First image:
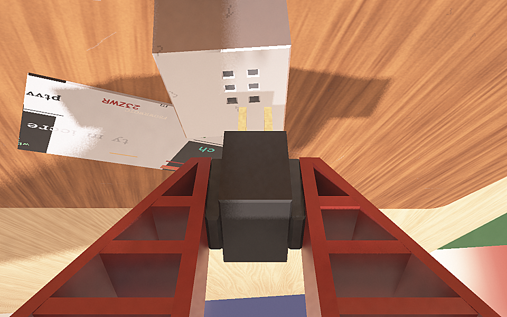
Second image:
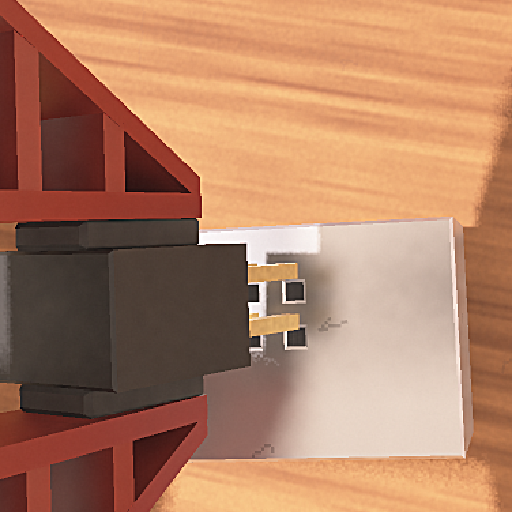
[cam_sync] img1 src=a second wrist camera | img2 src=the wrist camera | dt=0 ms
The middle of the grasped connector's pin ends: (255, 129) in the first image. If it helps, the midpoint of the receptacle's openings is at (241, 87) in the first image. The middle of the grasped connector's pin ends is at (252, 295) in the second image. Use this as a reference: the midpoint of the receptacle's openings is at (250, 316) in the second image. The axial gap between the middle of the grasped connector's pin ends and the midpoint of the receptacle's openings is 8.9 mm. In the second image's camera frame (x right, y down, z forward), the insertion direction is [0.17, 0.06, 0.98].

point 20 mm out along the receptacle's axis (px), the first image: (246, 174)
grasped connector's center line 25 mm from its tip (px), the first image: (255, 222)
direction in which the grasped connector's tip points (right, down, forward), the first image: [0.00, -0.67, 0.74]
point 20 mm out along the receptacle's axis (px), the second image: (197, 322)
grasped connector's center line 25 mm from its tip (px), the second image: (66, 316)
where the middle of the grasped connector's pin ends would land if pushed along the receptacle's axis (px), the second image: (271, 294)
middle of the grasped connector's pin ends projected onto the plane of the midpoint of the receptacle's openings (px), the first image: (252, 93)
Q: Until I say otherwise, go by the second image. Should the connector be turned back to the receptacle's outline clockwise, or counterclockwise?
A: counterclockwise
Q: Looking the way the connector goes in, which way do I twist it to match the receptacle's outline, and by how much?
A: Counterclockwise, 2°
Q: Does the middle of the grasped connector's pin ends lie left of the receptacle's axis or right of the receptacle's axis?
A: right
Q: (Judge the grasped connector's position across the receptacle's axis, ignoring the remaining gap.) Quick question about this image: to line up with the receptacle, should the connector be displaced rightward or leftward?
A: It should be displaced leftward.
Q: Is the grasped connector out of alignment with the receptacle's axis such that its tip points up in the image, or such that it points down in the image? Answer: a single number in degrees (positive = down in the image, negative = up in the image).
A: -4
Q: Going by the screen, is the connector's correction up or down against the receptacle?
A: The correction is down on the screen.
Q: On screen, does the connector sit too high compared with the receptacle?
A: Yes
